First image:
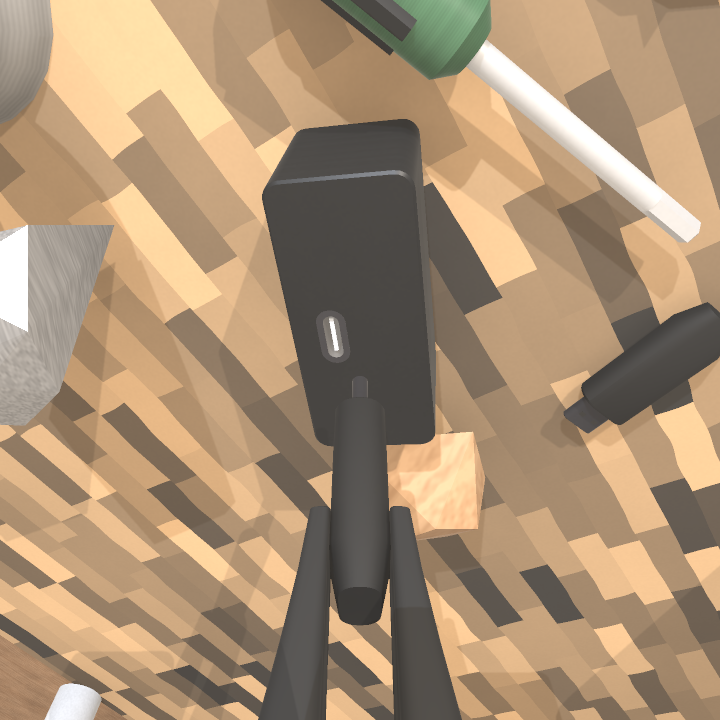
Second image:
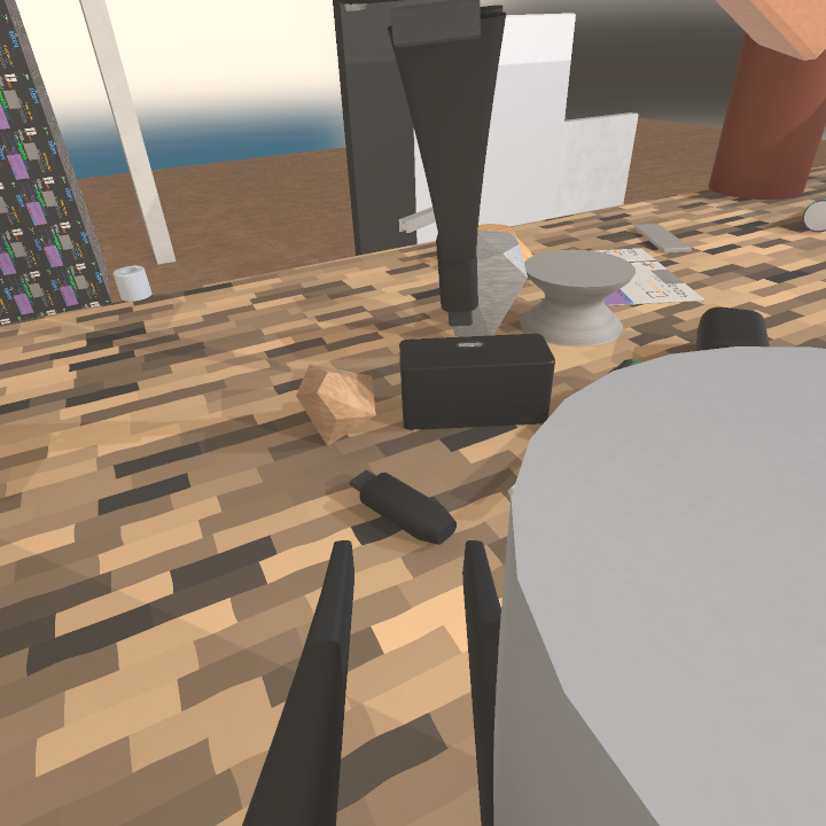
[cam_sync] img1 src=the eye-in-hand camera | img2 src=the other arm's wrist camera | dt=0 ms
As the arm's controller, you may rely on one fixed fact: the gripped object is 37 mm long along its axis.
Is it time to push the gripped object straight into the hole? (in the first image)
Not yet. Swing the gripped object's back end 6 degrees left and 2 degrees toward the camera, pivoting on its tip. Twist it 7 degrees counterclockwise, as seen from its back end. Shift the gripped object 6 mm left and 3 mm toward the camera. Then push it straight in.
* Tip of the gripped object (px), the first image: [360, 394]
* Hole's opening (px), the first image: [333, 337]
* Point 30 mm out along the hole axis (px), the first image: [304, 461]
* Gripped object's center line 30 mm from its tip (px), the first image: [360, 555]
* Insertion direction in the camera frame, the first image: [0.10, -0.59, 0.80]
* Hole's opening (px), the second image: [470, 344]
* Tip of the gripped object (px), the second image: [460, 324]
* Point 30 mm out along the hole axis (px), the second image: [472, 264]
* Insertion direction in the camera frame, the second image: [0.04, 0.83, 0.56]
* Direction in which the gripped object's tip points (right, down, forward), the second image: [0.10, 0.77, 0.63]
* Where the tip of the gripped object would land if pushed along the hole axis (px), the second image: [460, 351]
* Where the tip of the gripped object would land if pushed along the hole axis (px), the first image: [366, 355]
